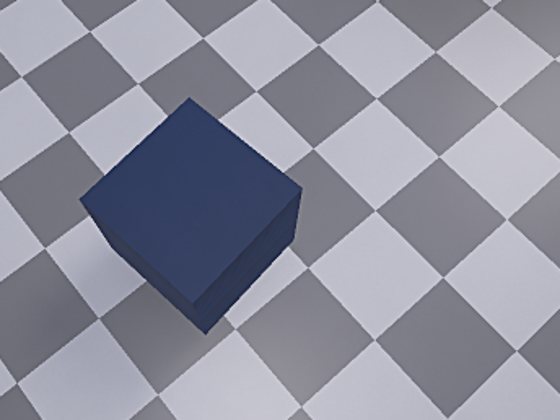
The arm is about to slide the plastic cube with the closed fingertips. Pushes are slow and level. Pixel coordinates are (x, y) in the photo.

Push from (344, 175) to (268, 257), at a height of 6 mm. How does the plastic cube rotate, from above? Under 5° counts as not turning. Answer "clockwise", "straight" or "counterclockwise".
clockwise
